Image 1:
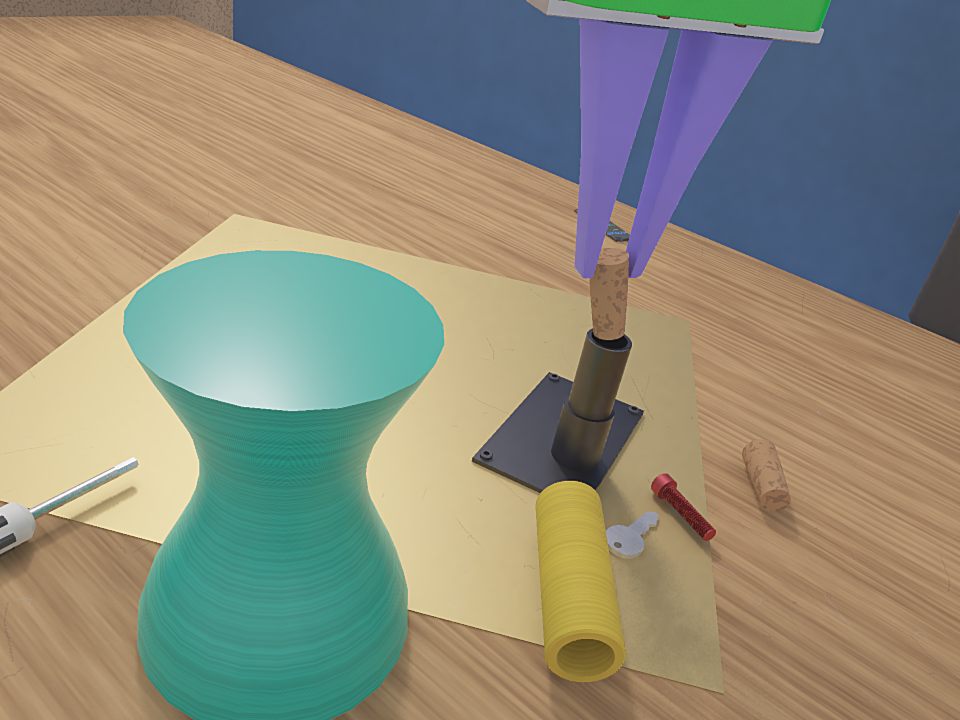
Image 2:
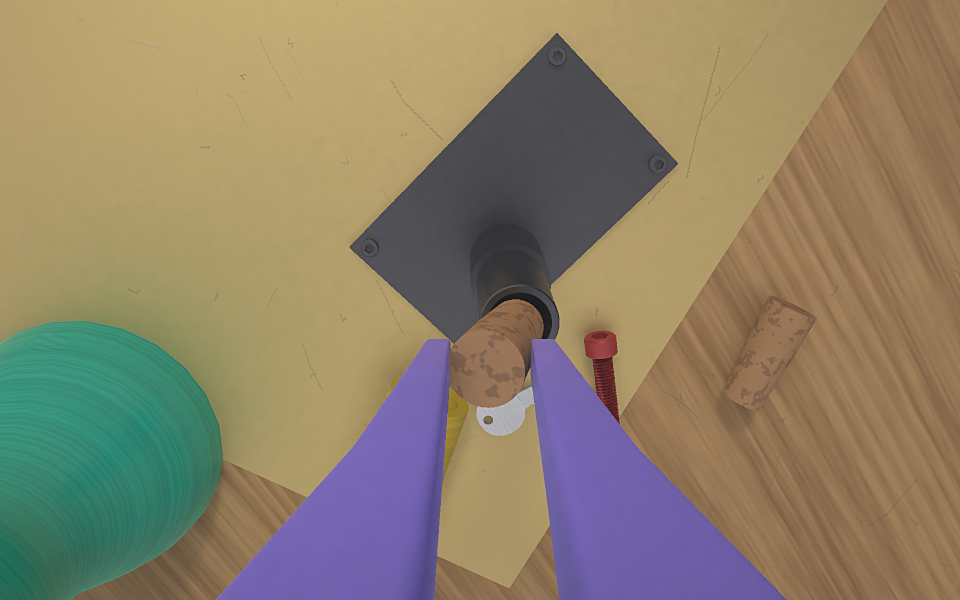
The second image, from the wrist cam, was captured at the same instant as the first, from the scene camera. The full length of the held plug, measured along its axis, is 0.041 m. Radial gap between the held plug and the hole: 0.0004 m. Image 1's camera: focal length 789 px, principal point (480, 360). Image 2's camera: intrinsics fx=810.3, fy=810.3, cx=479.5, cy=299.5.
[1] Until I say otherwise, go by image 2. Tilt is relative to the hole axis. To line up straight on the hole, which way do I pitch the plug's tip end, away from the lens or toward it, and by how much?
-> Toward the lens, 7°
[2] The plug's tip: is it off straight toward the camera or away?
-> Away, by 7°.
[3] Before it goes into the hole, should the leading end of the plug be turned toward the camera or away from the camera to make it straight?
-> toward
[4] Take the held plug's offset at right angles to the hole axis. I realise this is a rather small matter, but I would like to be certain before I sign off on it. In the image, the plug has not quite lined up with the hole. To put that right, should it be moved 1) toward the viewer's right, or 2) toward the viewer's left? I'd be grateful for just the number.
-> 1
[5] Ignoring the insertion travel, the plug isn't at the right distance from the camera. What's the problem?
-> It's too close to the camera.
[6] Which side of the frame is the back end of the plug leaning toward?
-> Left
